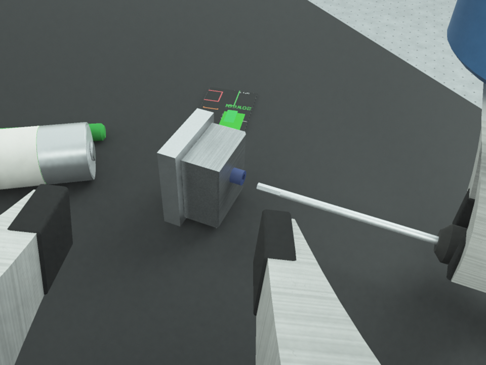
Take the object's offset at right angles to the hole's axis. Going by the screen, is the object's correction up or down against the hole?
The correction is up on the screen.
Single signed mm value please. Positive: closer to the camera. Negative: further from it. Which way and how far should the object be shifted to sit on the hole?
3.1
